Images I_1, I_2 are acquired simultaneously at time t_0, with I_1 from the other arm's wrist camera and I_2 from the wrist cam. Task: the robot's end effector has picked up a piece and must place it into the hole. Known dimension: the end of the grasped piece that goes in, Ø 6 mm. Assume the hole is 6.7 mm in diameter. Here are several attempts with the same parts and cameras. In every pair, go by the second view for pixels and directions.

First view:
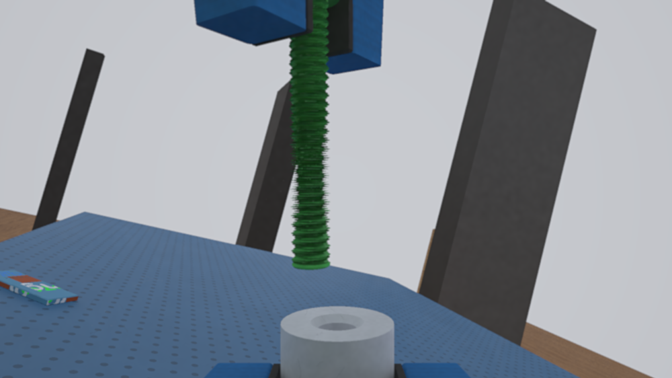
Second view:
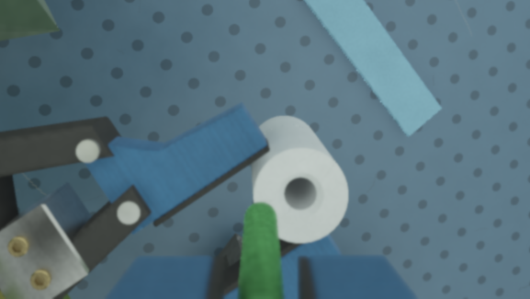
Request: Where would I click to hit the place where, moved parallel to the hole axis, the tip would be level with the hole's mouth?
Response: [258, 200]

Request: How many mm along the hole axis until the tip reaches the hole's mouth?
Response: 11 mm

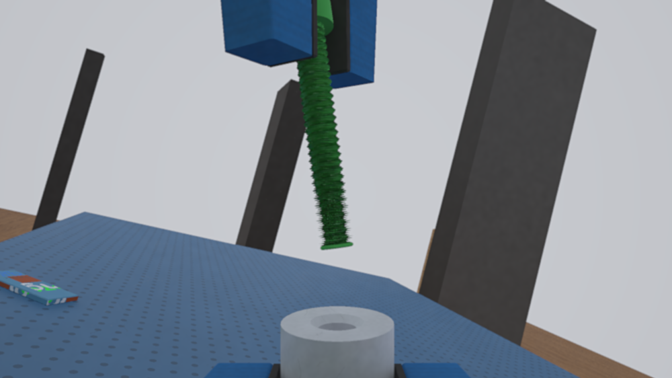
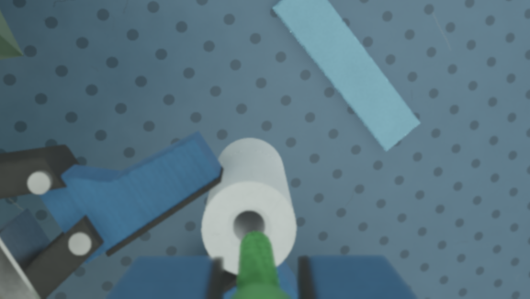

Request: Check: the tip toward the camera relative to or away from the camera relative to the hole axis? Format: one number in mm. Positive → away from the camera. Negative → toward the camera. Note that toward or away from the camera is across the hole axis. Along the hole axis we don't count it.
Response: -1

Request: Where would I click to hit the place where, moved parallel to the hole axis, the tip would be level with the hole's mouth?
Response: [255, 224]

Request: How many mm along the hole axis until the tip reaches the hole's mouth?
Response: 12 mm
